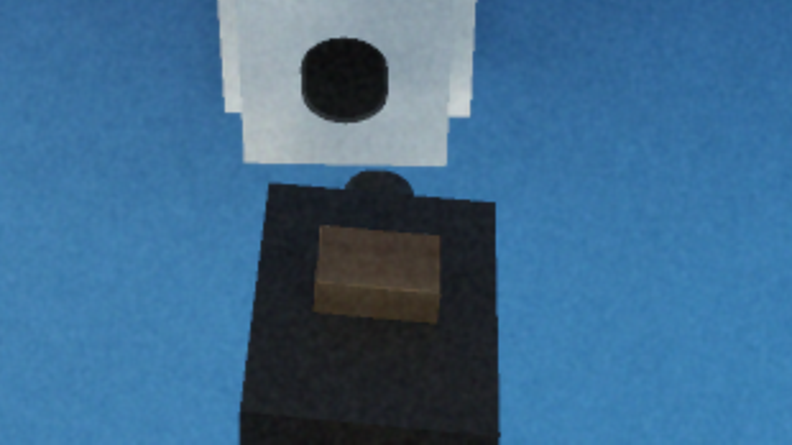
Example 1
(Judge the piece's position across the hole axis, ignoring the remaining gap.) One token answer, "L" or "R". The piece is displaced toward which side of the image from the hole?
R

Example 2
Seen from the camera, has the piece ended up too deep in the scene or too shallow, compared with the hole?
Too deep

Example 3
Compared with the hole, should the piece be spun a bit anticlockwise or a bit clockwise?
anticlockwise

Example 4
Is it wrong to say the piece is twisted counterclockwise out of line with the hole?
Yes

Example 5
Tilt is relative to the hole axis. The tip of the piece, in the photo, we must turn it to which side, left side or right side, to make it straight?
left

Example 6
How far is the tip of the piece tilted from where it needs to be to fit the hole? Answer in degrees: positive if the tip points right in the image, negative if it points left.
+2.3°
